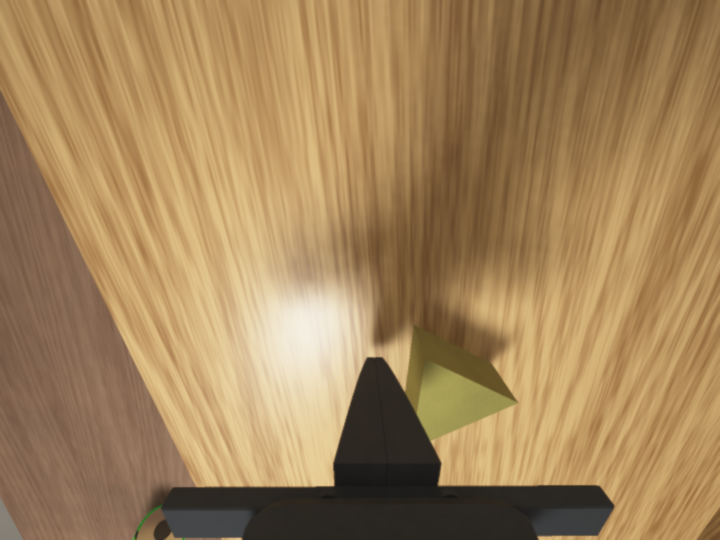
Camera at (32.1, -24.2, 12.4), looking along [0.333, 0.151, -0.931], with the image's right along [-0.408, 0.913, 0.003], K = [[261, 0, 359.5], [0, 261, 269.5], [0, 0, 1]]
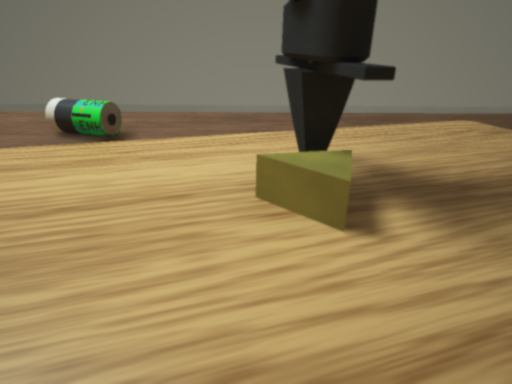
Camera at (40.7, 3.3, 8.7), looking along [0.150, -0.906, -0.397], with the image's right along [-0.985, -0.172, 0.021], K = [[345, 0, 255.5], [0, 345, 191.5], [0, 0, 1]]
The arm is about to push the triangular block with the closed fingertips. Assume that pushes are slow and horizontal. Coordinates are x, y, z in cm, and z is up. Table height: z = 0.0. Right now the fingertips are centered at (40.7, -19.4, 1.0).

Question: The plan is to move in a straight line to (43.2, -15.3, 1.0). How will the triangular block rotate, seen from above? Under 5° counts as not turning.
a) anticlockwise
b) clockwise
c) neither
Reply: a
